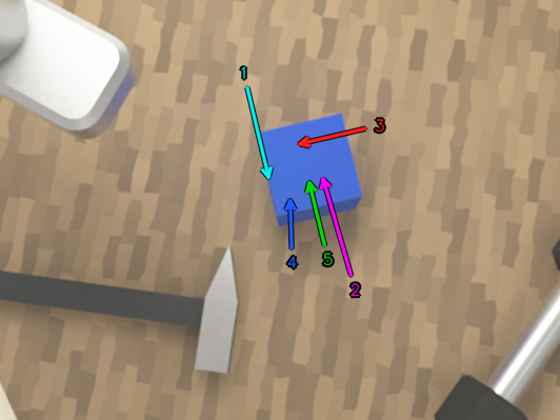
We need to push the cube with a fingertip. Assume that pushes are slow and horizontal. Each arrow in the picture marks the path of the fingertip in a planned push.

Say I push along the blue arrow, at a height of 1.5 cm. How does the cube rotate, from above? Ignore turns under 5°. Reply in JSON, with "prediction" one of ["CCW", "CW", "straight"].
{"prediction": "CW"}
